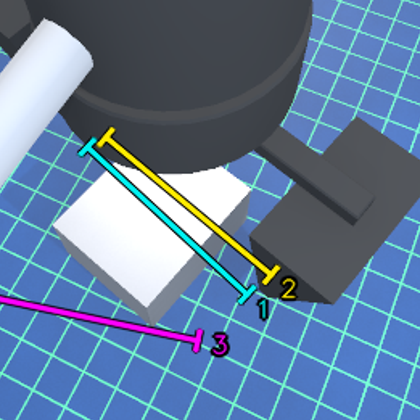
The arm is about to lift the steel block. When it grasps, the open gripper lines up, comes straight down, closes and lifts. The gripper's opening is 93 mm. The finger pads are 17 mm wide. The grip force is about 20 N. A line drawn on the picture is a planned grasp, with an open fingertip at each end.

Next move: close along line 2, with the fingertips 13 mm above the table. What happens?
It's held firmly, and lifts cleanly.
